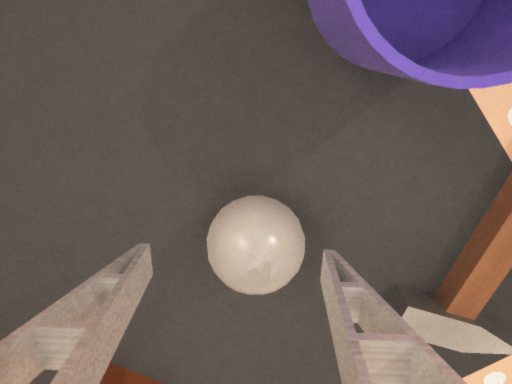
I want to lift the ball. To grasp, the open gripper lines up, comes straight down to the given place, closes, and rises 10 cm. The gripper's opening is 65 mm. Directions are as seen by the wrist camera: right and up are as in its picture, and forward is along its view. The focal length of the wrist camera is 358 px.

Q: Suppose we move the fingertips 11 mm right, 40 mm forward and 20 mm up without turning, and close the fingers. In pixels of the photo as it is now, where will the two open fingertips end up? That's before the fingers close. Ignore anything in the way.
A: (197, 202) and (329, 207)

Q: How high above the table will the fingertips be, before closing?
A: 26 mm

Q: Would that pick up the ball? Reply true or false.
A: false
